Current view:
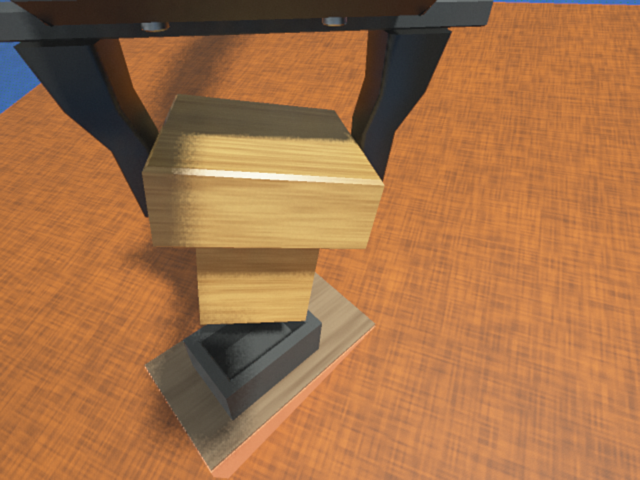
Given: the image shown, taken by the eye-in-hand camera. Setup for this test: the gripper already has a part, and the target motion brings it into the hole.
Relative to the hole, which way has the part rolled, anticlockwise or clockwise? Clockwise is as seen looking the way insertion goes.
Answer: Clockwise
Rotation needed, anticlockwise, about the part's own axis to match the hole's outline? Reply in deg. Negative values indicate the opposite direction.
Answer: 34
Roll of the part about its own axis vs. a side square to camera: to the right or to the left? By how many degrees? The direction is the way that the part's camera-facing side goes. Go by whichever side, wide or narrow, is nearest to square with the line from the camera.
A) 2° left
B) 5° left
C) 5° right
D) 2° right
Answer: C
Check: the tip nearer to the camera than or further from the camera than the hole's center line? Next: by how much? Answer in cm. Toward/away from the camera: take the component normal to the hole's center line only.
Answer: 0.06 cm further
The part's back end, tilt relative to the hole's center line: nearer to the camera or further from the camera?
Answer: Further
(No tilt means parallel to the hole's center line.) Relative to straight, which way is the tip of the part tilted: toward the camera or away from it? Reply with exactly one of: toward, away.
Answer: toward
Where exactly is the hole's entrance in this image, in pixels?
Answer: [254, 331]
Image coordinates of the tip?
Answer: [253, 301]
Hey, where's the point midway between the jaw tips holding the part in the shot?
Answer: [265, 194]
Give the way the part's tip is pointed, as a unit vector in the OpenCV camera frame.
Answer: [-0.15, 0.79, 0.59]
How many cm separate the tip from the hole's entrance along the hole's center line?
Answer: 2.19 cm
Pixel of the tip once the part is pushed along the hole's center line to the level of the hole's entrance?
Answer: [256, 329]
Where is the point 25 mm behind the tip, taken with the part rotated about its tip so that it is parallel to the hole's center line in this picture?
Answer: [248, 261]
